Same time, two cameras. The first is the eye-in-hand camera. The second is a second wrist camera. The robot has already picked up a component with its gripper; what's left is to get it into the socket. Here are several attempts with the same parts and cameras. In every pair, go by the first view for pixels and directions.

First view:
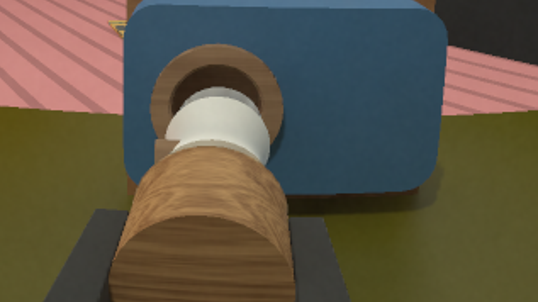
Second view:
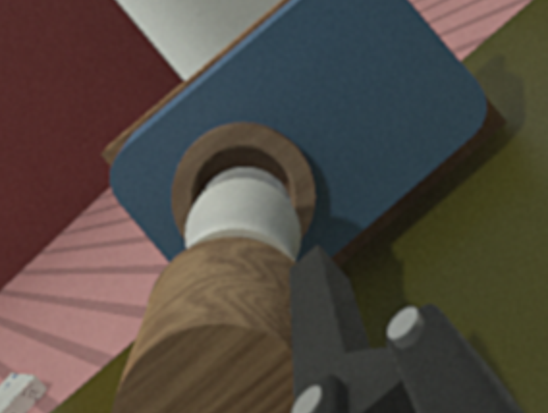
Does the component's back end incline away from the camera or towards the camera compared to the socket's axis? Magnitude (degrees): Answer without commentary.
0 degrees
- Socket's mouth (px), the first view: (216, 110)
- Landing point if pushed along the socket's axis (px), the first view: (218, 112)

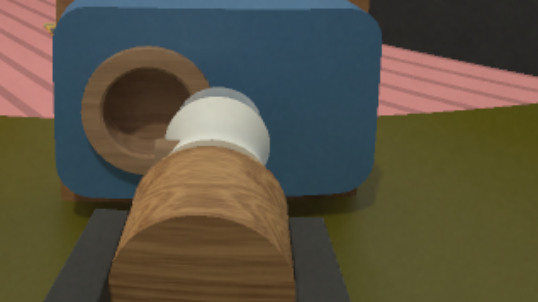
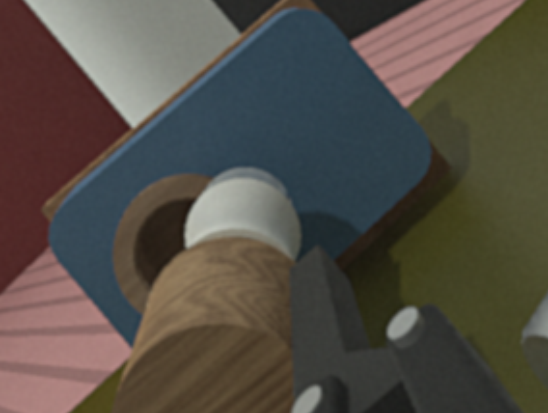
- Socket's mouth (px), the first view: (148, 114)
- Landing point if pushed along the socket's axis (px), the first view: (215, 114)

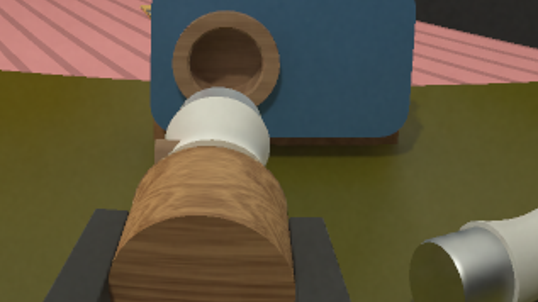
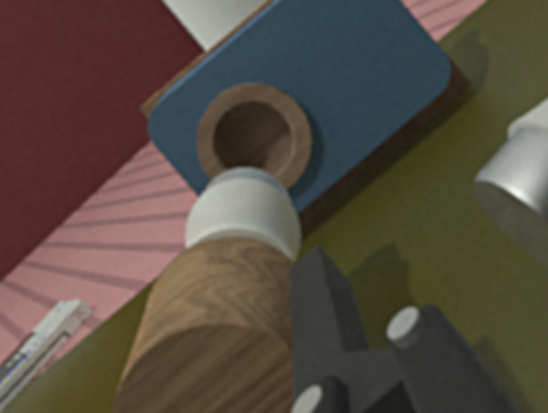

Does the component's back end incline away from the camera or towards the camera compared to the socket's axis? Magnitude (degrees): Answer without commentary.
0 degrees
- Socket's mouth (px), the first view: (225, 64)
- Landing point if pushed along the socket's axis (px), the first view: (225, 64)
